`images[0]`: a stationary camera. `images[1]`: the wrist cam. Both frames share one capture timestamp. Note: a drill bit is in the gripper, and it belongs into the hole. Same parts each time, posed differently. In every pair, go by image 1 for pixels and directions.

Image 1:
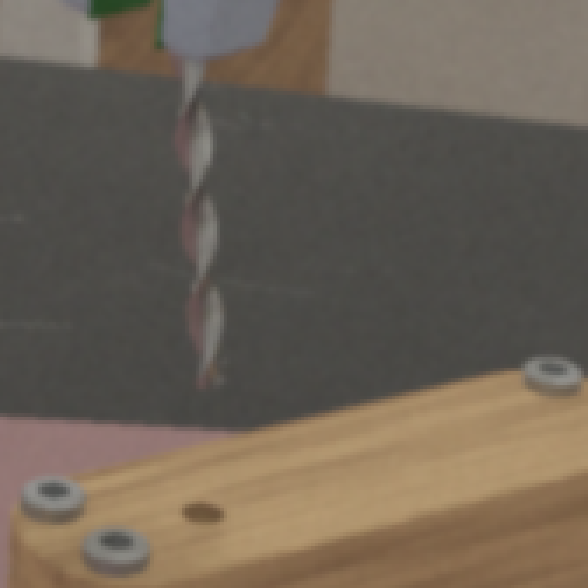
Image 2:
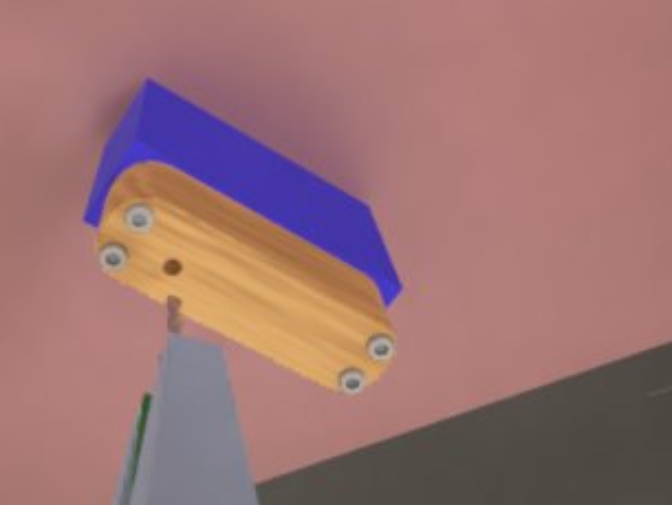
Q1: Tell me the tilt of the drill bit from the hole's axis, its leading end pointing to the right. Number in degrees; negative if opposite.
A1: 7
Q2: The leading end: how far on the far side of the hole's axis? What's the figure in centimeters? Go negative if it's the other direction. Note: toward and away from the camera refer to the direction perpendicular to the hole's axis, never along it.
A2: 0.11
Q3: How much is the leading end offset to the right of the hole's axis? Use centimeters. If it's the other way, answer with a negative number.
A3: -0.02
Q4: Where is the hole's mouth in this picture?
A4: (203, 513)
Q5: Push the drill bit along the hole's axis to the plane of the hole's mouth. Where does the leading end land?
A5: (201, 507)

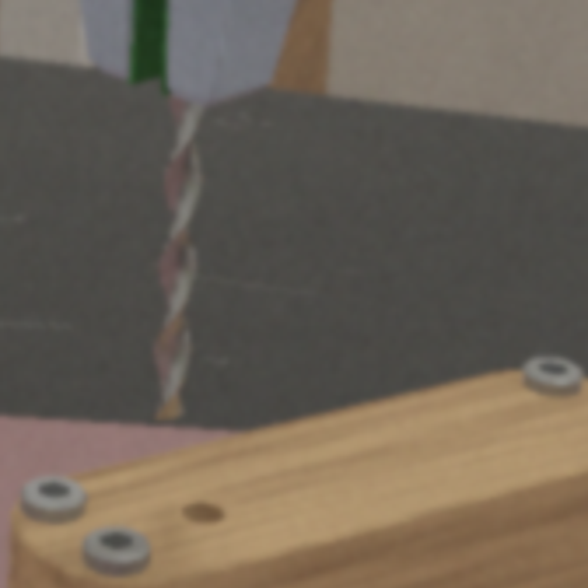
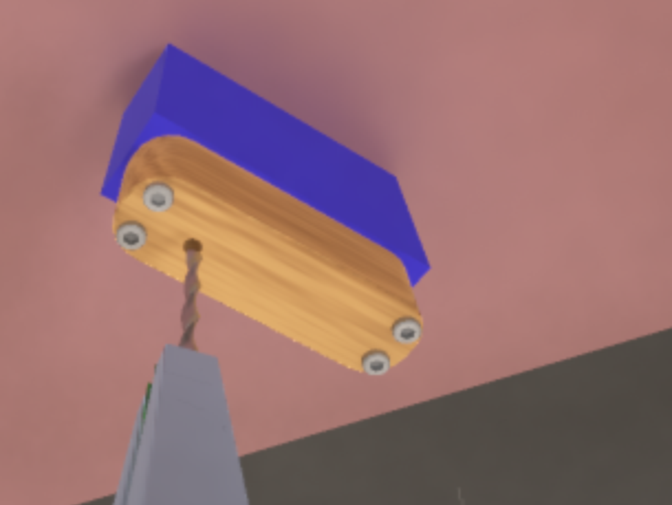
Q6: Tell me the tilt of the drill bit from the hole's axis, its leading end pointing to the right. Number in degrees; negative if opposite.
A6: 0
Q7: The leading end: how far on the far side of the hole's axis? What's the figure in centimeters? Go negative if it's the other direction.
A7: 0.25
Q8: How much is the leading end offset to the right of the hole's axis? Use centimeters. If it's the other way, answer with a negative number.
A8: -0.39
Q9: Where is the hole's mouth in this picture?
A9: (203, 513)
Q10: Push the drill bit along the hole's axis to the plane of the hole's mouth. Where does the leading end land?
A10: (163, 497)

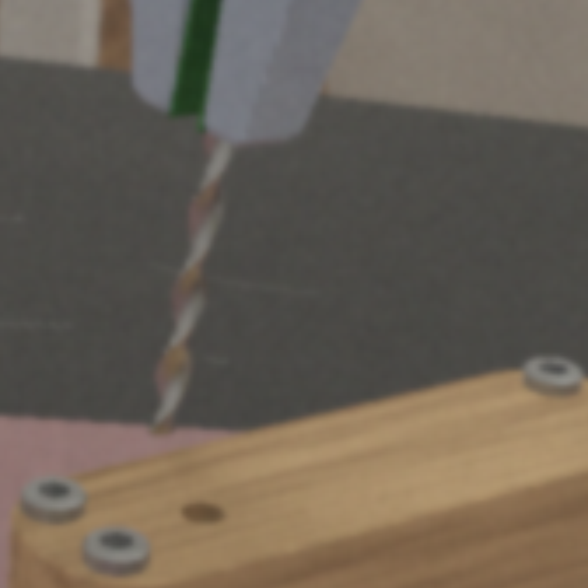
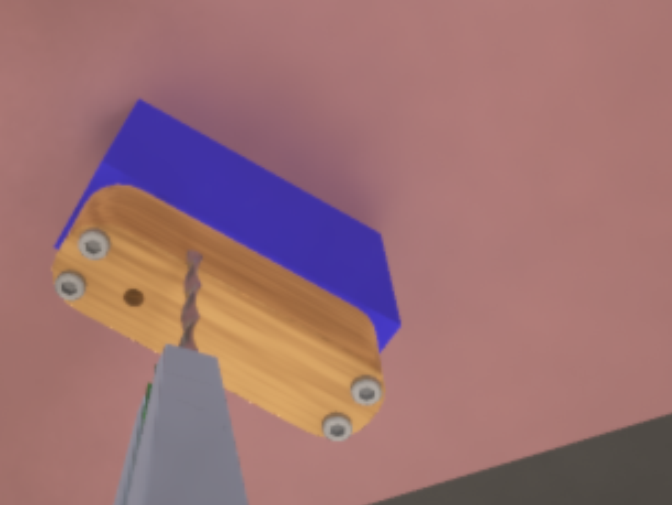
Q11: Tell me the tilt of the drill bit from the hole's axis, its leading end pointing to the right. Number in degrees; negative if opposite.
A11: -7
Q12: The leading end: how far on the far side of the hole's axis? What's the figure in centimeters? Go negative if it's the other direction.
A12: 1.59
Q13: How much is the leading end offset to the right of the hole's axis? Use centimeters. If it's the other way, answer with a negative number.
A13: -0.46
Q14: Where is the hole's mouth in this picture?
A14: (203, 513)
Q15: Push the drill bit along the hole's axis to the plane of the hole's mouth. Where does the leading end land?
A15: (161, 435)

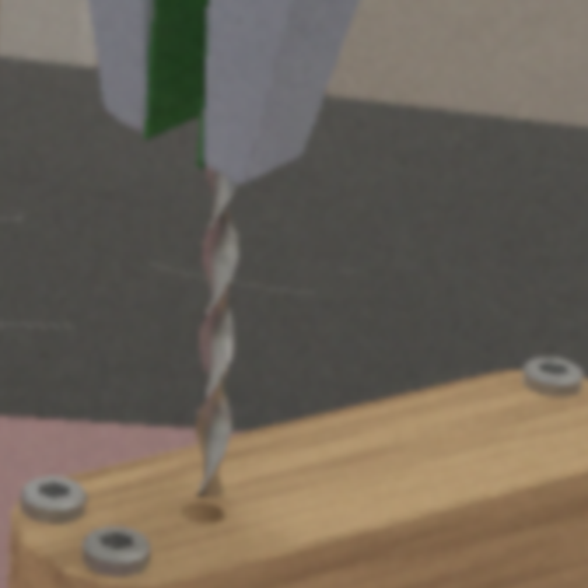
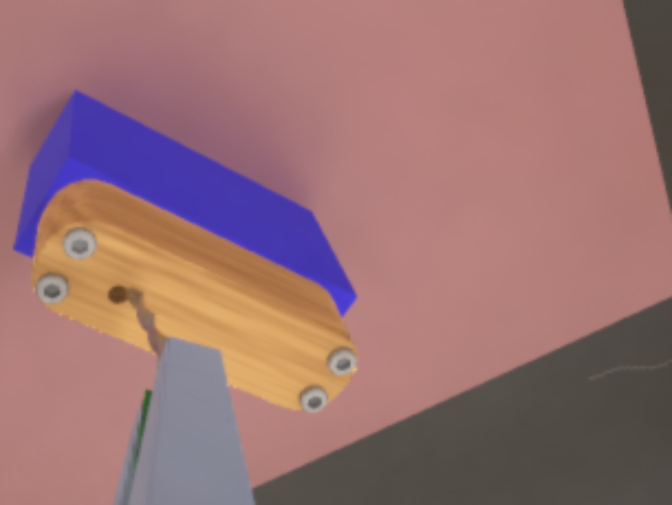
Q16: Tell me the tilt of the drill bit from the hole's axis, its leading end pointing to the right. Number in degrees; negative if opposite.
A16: 1
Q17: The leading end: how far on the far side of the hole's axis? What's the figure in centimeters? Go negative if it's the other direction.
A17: 0.31
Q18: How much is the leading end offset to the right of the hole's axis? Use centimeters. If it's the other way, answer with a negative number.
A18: 0.06
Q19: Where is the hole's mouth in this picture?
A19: (203, 513)
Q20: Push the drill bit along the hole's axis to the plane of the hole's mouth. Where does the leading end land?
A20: (210, 498)

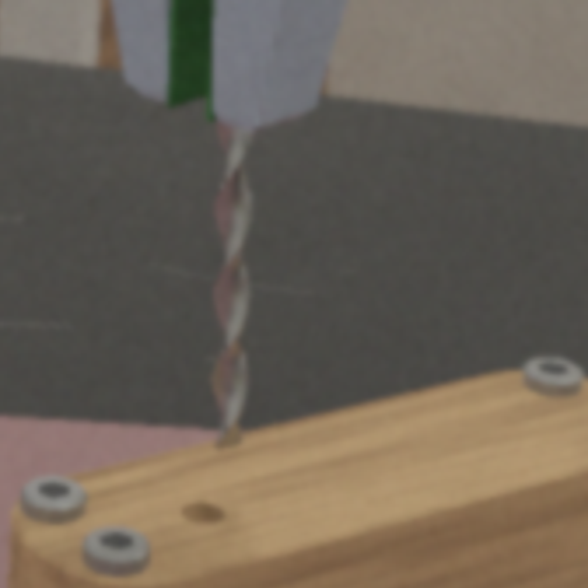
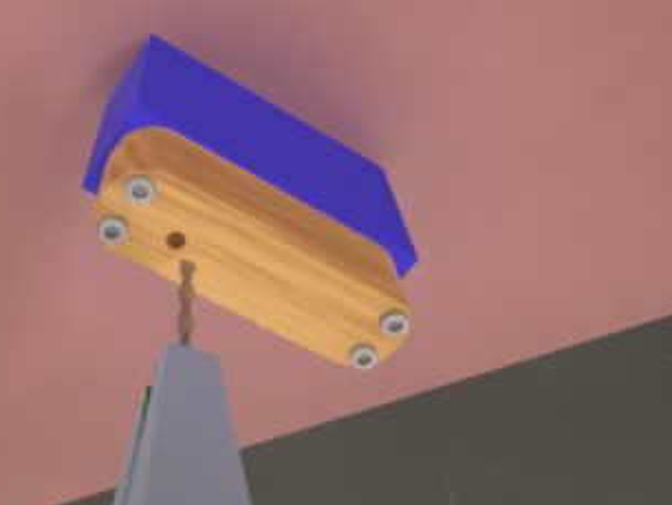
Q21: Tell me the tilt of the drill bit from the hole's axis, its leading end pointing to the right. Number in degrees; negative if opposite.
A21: 3
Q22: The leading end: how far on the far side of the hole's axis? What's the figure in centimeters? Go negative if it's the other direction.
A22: 0.22
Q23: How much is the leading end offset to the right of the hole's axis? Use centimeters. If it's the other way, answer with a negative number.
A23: 0.20
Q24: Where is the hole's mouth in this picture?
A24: (203, 513)
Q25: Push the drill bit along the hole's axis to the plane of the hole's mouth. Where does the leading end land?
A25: (224, 503)
